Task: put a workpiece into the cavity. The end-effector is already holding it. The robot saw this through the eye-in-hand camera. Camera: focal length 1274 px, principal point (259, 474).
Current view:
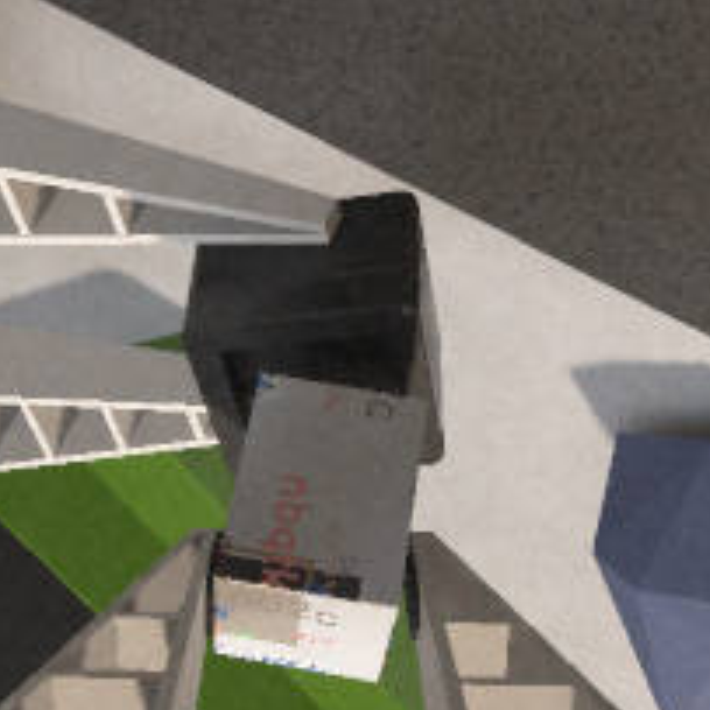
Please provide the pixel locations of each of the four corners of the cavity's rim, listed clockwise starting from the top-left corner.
(218, 352), (387, 333), (410, 447), (255, 462)
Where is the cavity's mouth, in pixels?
(317, 401)
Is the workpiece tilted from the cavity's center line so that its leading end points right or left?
Right
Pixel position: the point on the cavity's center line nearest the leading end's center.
(315, 432)
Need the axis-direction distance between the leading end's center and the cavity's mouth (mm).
6 mm
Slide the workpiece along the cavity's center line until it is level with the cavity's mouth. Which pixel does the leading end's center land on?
(339, 402)
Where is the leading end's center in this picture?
(337, 432)
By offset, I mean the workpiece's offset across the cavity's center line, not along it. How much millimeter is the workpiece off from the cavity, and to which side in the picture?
3 mm to the right
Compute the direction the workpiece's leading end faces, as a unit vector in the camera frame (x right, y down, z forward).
[0.18, -0.83, 0.53]
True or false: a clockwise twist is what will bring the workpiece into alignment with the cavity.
False
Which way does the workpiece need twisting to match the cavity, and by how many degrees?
Counterclockwise, 15°
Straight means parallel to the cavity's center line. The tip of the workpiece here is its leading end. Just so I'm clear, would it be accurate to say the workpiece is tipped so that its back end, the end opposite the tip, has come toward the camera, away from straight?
No
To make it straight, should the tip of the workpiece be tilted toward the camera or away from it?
The tip should be tilted 8° away from the camera.
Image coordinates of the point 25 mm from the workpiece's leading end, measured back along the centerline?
(306, 599)
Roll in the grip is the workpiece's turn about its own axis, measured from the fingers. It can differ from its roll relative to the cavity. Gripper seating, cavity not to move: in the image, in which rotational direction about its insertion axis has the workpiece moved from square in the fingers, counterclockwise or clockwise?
Clockwise
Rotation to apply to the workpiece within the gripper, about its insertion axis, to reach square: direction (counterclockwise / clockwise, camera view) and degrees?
counterclockwise, 3°
